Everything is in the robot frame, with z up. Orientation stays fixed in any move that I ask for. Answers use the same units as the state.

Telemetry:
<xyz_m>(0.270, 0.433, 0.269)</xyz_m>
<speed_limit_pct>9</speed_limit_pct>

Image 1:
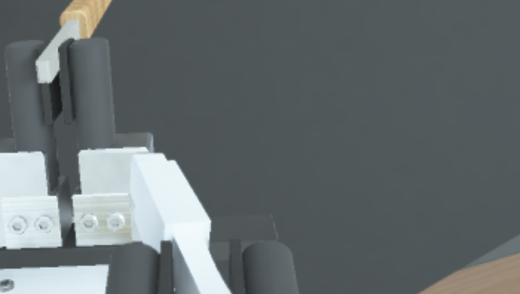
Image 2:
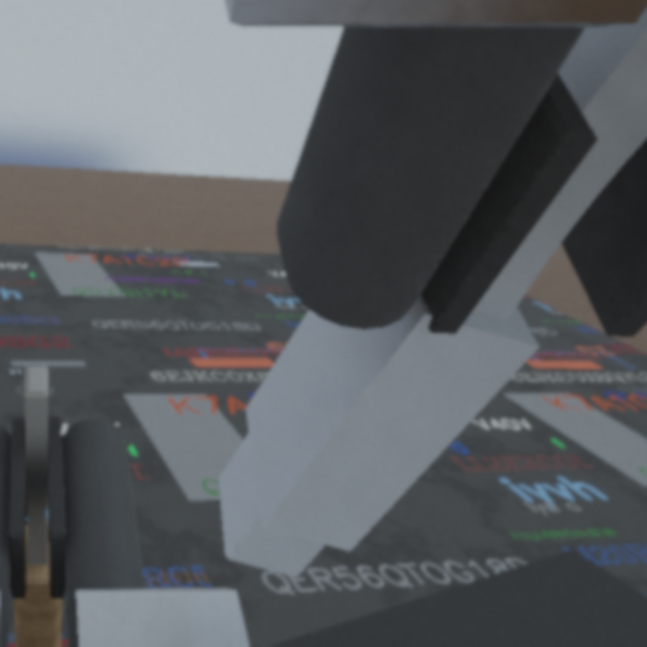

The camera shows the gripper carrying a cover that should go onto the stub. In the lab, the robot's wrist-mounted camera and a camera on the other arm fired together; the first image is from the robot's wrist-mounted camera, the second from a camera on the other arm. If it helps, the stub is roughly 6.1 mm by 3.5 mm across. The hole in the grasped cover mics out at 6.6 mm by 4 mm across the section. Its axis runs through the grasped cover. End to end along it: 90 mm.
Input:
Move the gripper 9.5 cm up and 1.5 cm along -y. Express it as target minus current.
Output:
(0.000, -0.015, 0.095)

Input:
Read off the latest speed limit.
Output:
9%
